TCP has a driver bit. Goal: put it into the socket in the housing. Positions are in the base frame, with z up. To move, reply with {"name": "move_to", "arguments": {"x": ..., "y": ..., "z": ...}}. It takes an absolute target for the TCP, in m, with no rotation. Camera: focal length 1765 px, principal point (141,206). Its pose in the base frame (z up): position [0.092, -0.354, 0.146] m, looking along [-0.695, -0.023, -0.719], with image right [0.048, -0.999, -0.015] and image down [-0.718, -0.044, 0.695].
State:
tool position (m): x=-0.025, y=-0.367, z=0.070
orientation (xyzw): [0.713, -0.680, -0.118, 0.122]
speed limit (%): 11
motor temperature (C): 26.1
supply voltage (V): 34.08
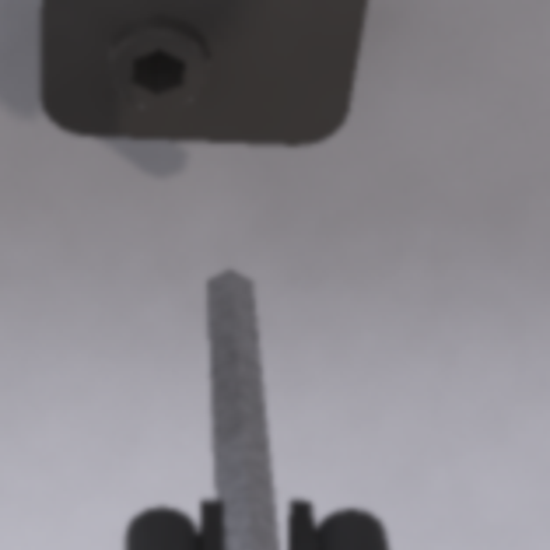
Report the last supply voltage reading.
34.08 V
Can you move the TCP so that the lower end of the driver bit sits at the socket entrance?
{"name": "move_to", "arguments": {"x": -0.003, "y": -0.358, "z": 0.061}}
